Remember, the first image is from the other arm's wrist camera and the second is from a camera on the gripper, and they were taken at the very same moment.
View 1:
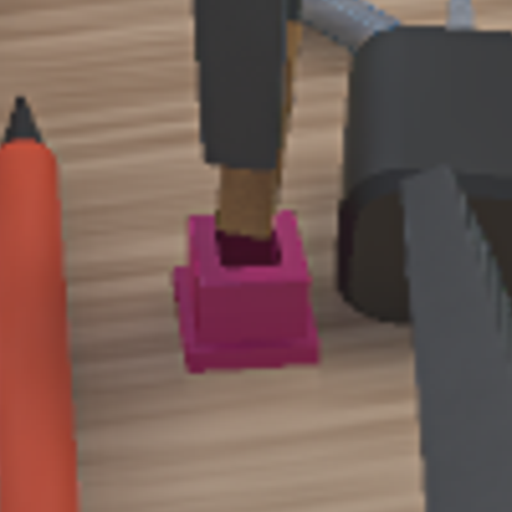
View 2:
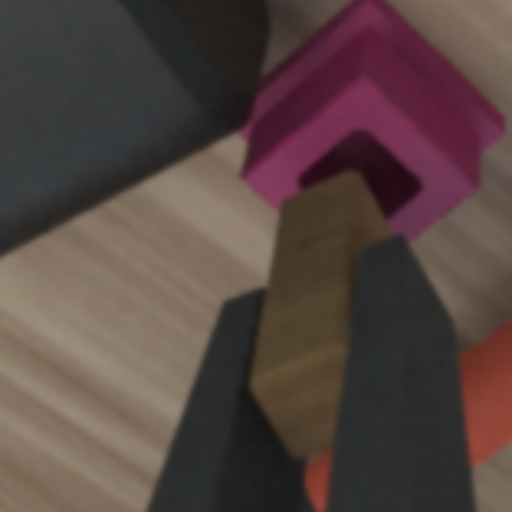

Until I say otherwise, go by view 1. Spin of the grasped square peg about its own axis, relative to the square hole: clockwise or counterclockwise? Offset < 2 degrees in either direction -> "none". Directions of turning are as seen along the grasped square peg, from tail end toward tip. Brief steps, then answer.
Across its tip, its midline runs from [218, 210] to [273, 220]
Matched to the square hole, that would run from [218, 216] to [274, 215]
So it's rolled about 17° clockwise
Answer: clockwise

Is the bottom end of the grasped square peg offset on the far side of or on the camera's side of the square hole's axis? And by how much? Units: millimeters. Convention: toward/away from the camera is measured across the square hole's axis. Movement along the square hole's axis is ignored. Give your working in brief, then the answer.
View 1: tip at [246, 215], square hole at [248, 246]
View 2: tip at [336, 221], square hole at [359, 184]
Let g be the gap along the axis, d the offset away from view 1's camera, and s the offset to the right in view 1
s ≈ -0.6 mm
In view 1 it looks 5.0 mm out along the axis: 0.77 g + 0.64 d = 5.0
In view 2 it looks -2.0 mm across the axis (right is positive): -0.77 d - 0.64 s = -2.0
Solving: g = 3.9 mm, d = 3.1 mm
Answer: far side, 3.1 mm

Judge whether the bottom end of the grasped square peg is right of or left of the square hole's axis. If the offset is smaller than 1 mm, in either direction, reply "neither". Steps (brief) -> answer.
Tip at [246, 215], square hole at [248, 246]
Gap along the axis ≈ 3.9 mm
Pushed straight in, it lands at [245, 234]
Its miss has a component of 3.8 px left
Scale that way ≈ 6.12 px/mm
Offset = 3.8 / 6.12 = 0.6 mm
Answer: neither

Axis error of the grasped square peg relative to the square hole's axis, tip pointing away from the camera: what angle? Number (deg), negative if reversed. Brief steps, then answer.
If it were straight, the grasped square peg would be seen about 51° from end-on
It's seen about 47° from end-on
Its tail end leans 51 - 47 = 4° towards the camera, so its tip points away from the camera
Answer: +4

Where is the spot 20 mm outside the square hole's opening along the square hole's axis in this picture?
[253, 148]

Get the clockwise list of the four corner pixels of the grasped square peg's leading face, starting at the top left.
[223, 192], [278, 202], [269, 239], [213, 229]

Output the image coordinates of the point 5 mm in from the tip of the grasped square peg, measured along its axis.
[249, 193]

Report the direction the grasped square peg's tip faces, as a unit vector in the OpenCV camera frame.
[-0.10, 0.70, 0.71]

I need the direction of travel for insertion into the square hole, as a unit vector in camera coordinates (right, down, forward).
[-0.04, 0.74, 0.67]

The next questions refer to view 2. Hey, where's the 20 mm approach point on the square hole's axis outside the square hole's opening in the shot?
[348, 284]

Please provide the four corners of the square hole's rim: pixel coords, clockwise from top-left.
[291, 181], [360, 123], [428, 187], [359, 243]

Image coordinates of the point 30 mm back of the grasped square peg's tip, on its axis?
[322, 364]

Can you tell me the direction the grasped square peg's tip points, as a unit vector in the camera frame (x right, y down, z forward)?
[-0.02, -0.46, 0.89]

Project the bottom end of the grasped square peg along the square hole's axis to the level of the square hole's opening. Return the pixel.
[339, 202]
